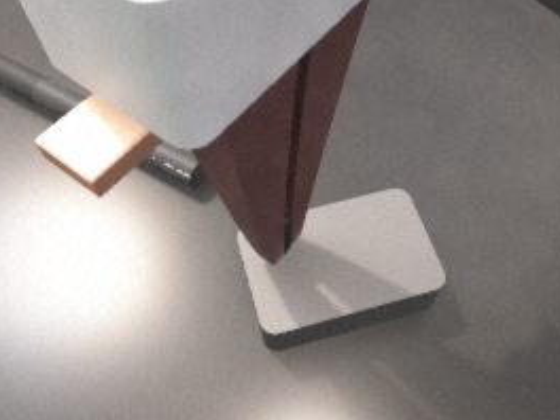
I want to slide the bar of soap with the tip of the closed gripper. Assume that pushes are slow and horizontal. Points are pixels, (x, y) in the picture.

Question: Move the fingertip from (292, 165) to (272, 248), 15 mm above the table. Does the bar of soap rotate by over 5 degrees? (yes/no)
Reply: yes
